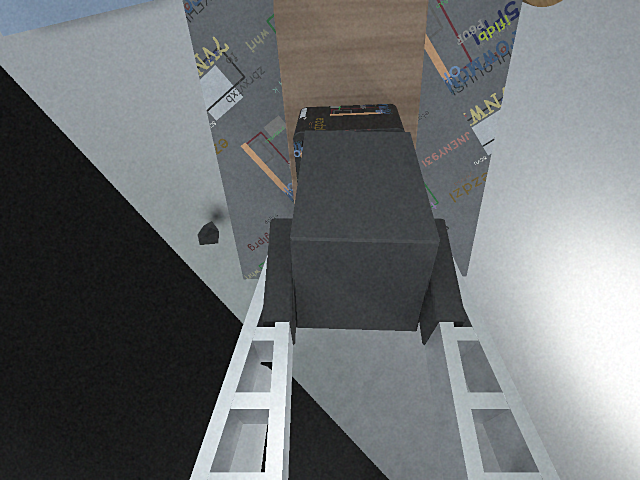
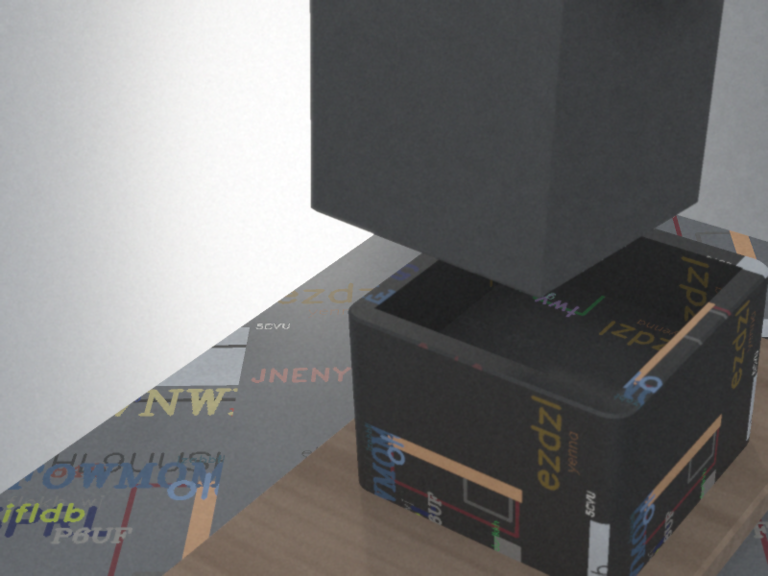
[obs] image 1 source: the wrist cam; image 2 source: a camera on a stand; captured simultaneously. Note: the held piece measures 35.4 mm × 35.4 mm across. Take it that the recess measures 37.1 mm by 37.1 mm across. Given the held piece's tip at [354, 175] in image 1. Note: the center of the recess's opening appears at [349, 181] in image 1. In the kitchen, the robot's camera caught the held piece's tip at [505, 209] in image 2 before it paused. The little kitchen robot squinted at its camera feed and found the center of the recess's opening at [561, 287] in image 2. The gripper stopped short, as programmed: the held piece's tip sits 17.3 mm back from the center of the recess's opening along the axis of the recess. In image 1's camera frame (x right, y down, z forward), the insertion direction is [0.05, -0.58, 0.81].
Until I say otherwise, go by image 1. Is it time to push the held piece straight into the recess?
No. Tilt the held piece's rear end 6° toward the camera, pivoting on its leading end. Roll it 3° counterclockwise, as seen from its rear end. Shift the held piece 2.1 mm left and 11.4 mm away from the camera. Then slide it straight in.
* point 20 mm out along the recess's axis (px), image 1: [350, 205]
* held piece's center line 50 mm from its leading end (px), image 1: [359, 273]
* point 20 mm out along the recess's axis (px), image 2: [564, 159]
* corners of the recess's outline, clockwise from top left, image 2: [373, 308], [519, 198], [743, 267], [612, 398]
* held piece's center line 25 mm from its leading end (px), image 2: [518, 19]
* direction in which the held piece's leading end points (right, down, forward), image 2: [-0.02, 0.89, 0.46]
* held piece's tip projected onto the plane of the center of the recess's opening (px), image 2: [505, 321]
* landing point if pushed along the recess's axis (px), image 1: [353, 155]
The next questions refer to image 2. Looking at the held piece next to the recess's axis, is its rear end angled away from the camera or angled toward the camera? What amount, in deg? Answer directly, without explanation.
away, 5°
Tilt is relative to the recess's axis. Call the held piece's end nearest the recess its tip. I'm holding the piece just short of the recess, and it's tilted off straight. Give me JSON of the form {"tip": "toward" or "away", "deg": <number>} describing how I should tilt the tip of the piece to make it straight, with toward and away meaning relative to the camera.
{"tip": "away", "deg": 5}
